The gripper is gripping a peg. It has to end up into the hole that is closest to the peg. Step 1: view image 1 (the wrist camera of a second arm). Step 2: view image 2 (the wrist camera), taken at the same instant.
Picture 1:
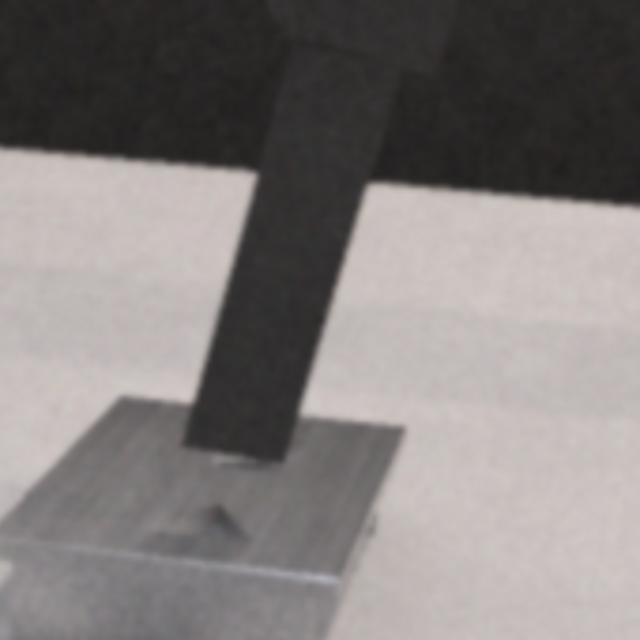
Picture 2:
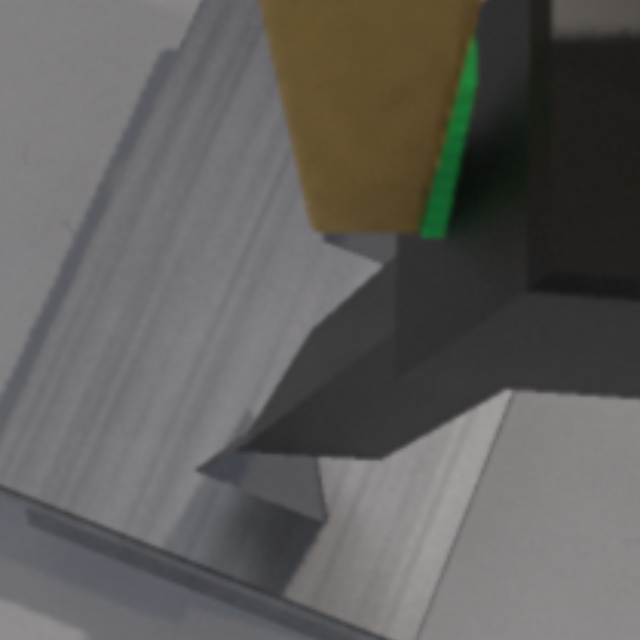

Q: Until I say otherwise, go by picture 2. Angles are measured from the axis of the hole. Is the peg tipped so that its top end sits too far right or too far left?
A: right

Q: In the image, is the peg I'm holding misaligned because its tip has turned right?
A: No

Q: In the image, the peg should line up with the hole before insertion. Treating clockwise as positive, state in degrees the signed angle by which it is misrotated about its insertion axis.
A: -22°

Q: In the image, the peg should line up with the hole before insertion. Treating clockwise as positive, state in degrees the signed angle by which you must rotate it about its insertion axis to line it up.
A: +22°

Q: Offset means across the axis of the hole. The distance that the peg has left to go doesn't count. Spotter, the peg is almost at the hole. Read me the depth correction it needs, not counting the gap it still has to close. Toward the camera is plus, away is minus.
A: +1.3 mm

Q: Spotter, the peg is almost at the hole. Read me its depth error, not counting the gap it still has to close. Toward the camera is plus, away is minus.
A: -1.3 mm

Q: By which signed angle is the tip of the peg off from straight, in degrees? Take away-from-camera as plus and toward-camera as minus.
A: +7°

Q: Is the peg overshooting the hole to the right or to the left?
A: right
